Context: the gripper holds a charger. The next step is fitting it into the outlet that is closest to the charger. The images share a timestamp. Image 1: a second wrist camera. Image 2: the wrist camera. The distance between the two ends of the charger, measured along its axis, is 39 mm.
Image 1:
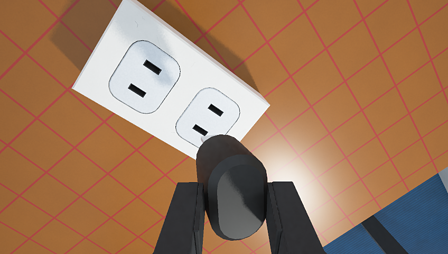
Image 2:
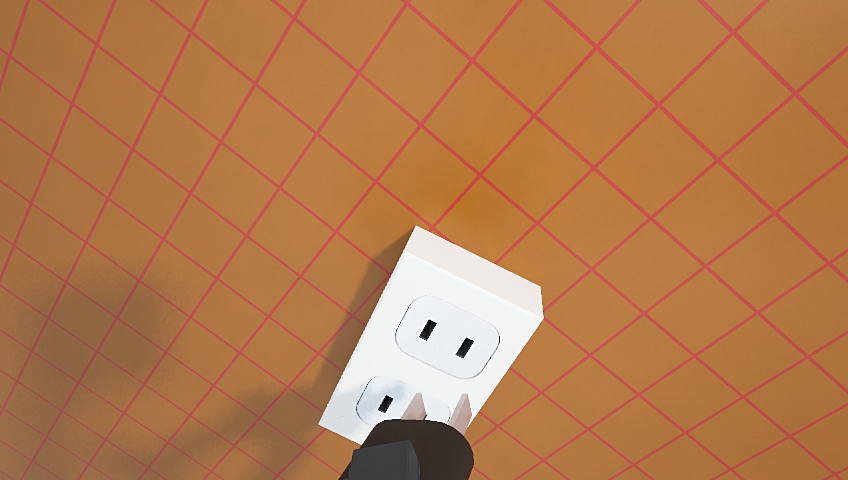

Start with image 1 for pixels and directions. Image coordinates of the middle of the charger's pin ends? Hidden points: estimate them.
(209, 152)

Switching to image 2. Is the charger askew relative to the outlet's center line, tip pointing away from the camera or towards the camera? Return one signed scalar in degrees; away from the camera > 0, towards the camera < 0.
4

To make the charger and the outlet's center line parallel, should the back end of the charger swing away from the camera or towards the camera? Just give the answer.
Away

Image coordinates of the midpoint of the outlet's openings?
(446, 339)

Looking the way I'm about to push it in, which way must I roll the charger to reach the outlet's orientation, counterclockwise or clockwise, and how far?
Clockwise, 39°.

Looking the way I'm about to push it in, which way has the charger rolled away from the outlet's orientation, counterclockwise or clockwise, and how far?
Counterclockwise, 39°.

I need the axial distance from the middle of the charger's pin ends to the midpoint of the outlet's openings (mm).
26.9

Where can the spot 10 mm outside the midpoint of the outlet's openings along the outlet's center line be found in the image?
(442, 359)

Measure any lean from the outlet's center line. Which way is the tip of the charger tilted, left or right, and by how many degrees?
Right, 11 degrees

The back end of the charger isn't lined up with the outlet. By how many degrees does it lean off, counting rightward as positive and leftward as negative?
-11°

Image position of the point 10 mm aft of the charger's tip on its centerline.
(431, 427)

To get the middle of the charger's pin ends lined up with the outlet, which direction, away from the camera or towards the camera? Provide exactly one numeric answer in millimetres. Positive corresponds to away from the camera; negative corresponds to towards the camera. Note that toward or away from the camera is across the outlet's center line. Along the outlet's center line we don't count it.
-0.4

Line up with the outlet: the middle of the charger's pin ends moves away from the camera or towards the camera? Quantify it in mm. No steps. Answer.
0.4 mm towards

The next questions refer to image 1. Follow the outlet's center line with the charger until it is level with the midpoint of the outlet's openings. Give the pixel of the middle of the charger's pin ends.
(205, 125)

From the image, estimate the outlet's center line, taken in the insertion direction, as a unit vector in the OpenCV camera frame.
[-0.13, -0.40, 0.91]

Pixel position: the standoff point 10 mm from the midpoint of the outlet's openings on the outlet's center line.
(209, 128)

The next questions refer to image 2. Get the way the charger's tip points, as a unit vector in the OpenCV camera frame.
[0.33, -0.29, 0.90]

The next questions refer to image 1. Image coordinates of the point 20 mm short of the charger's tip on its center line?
(222, 173)

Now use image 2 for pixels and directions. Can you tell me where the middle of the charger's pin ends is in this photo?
(444, 403)

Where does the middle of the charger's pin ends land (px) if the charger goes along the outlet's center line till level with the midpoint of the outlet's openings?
(455, 342)

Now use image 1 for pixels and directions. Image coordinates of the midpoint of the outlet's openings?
(207, 120)

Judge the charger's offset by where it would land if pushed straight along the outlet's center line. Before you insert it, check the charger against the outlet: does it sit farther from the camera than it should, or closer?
Farther

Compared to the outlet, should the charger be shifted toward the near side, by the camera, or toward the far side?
Toward the near side, 2.3 mm.
